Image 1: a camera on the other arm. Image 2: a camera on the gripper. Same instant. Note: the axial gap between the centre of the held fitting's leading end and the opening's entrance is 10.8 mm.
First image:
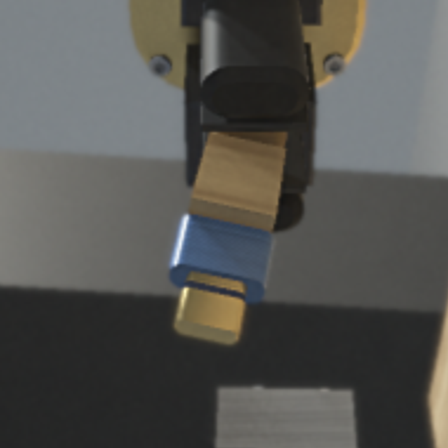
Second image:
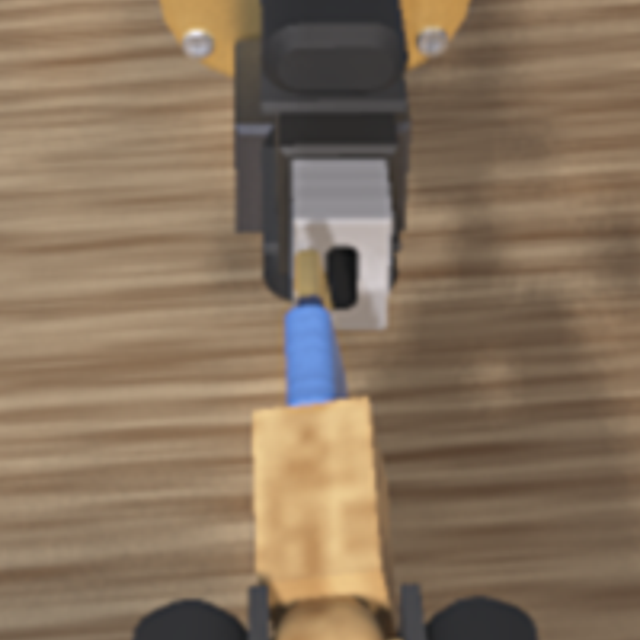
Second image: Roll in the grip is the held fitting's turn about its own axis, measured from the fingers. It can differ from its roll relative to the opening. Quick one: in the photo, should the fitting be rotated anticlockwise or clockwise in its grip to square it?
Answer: It should be rotated clockwise in its grip.
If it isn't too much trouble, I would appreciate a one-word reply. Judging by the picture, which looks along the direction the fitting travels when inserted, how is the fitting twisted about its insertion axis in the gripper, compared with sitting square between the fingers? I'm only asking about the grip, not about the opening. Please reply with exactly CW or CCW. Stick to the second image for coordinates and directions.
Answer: CCW
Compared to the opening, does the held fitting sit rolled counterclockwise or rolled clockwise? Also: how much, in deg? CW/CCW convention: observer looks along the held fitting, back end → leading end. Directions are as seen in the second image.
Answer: counterclockwise, 10°
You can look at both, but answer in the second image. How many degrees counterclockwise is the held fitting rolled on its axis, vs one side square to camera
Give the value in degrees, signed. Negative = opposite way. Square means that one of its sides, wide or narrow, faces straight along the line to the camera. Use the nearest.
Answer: 7
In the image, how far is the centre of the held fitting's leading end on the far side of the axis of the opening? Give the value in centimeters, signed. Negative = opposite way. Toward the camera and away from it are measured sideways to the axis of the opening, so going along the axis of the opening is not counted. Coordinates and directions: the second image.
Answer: -1.05
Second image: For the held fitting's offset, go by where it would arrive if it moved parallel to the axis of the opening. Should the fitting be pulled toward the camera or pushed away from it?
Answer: pushed
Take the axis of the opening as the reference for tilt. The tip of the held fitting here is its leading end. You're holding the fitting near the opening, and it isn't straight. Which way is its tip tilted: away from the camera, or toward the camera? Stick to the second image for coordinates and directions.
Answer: toward
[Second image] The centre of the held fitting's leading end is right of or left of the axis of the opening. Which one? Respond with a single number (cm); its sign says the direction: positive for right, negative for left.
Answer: -0.31
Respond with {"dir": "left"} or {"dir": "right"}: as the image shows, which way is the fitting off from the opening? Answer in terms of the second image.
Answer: {"dir": "left"}
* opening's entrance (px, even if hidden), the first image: (284, 415)
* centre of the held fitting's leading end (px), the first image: (206, 332)
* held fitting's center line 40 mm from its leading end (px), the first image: (243, 158)
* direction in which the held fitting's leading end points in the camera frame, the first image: [-0.13, 0.56, -0.82]
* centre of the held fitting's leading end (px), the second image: (312, 275)
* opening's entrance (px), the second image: (341, 278)
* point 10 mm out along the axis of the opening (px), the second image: (346, 342)
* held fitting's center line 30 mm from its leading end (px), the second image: (325, 533)
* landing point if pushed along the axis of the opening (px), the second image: (308, 207)
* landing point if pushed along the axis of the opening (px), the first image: (202, 393)
